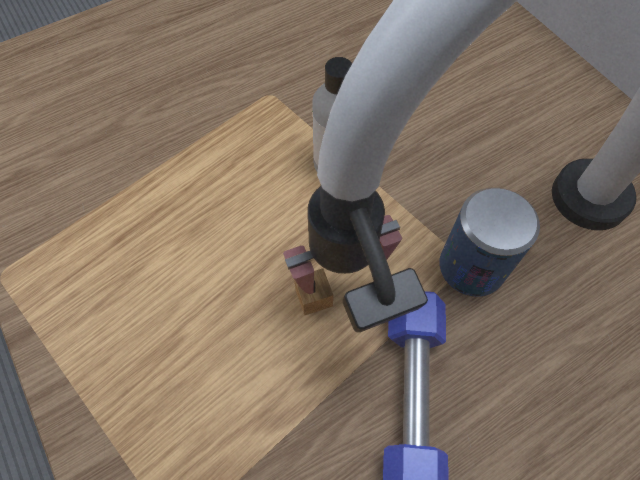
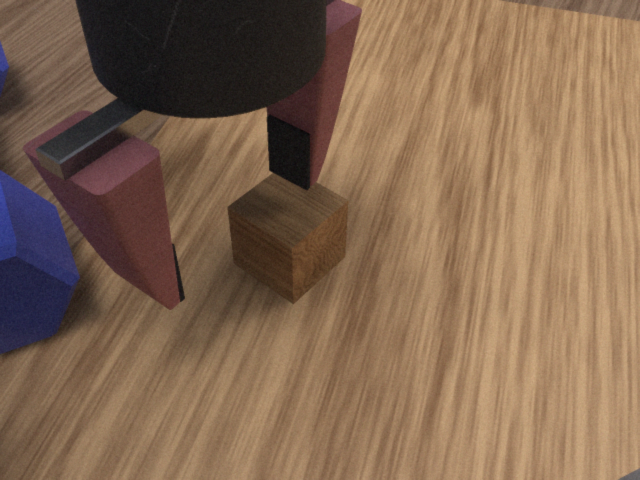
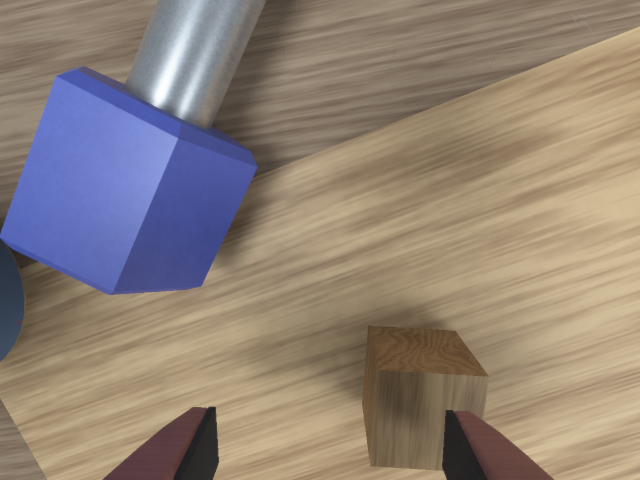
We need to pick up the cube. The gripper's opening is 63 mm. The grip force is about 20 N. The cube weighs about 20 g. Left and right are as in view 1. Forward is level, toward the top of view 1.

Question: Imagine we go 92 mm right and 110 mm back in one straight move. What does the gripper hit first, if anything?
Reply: The dumbbell
